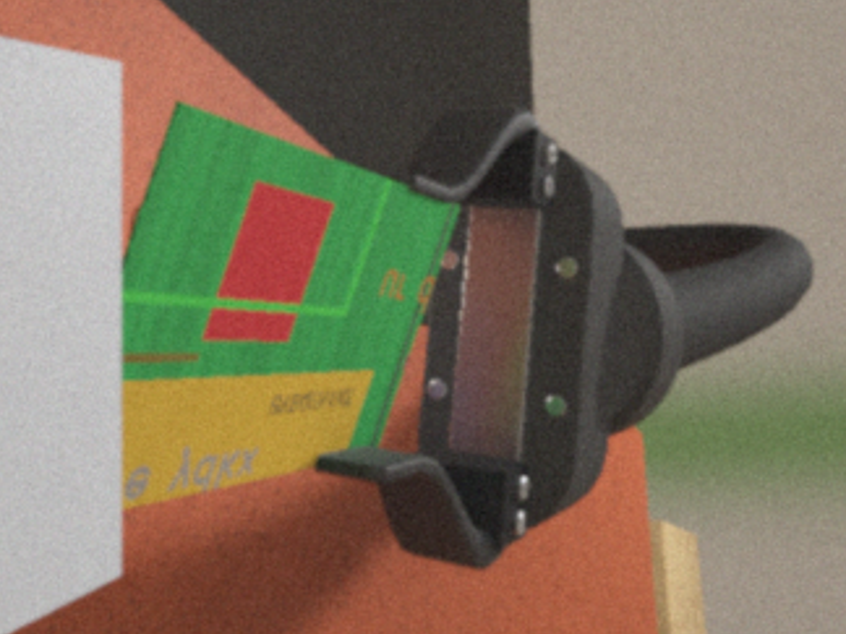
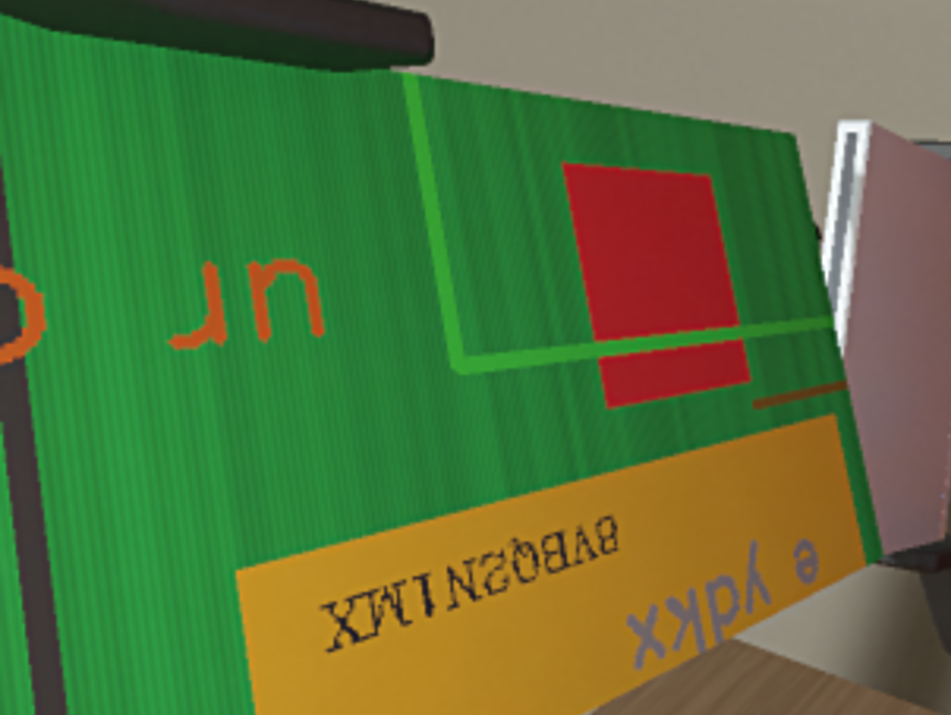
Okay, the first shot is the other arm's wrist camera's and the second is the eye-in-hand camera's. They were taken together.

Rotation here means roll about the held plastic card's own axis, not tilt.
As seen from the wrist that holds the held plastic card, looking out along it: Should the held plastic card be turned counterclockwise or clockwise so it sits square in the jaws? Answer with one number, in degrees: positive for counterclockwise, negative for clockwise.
-15
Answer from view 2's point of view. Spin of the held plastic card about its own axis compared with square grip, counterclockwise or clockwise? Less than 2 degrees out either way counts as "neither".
Counterclockwise
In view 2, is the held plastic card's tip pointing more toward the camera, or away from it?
Away
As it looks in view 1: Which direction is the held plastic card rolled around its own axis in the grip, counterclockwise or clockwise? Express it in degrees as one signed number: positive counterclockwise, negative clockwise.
-15
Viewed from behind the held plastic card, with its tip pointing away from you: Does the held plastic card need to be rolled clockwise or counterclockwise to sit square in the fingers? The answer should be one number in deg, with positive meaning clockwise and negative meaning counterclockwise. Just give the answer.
+15
